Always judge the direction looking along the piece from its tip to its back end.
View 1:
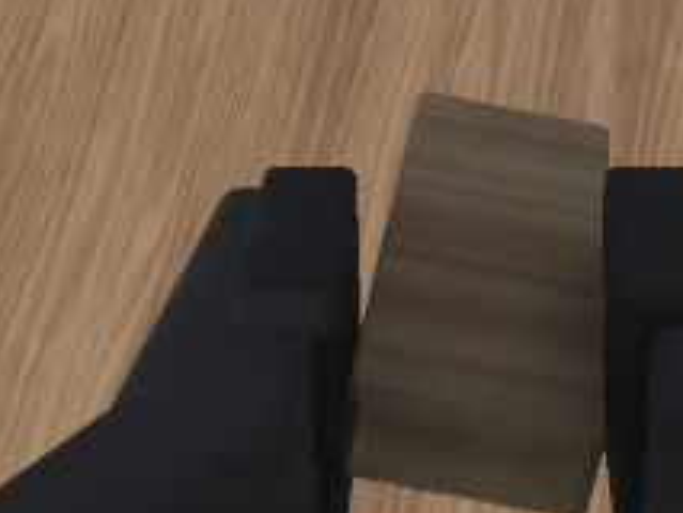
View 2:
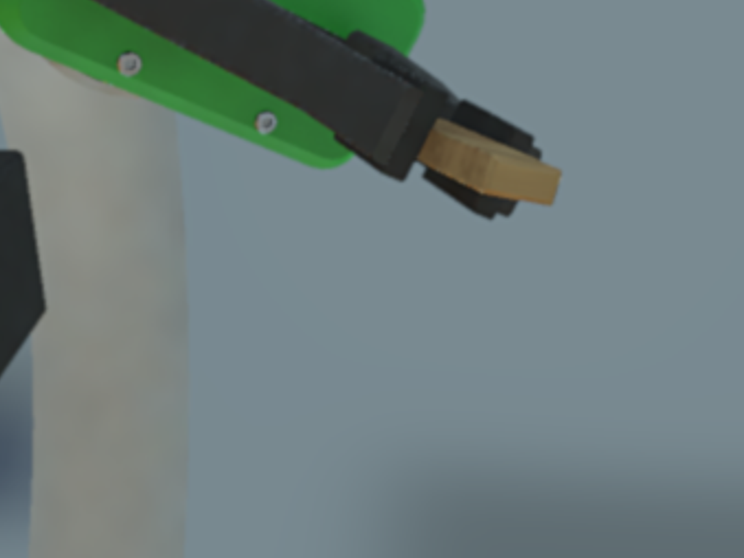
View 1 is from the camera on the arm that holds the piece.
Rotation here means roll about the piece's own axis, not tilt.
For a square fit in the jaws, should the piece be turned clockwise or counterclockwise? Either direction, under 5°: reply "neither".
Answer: clockwise
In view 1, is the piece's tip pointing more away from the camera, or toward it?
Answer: away
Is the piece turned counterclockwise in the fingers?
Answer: yes
